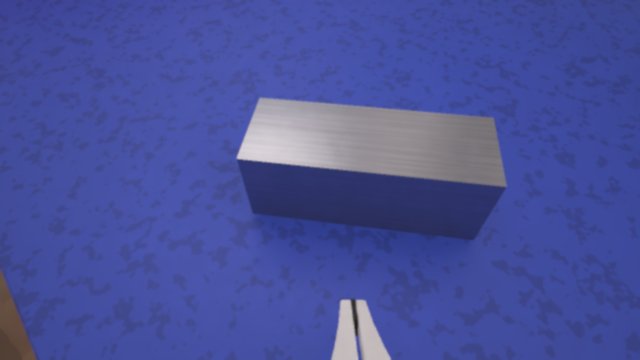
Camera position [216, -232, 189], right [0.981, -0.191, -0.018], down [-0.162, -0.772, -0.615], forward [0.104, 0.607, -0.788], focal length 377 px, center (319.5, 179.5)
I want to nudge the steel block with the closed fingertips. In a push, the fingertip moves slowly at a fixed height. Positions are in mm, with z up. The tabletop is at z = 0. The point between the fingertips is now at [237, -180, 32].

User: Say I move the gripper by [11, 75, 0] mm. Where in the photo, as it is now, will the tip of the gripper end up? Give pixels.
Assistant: [337, 166]

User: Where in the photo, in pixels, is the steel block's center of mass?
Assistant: [366, 168]

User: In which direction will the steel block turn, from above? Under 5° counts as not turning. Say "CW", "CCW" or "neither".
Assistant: CW

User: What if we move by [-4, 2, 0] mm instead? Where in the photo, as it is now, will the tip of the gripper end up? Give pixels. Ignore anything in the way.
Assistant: [341, 302]
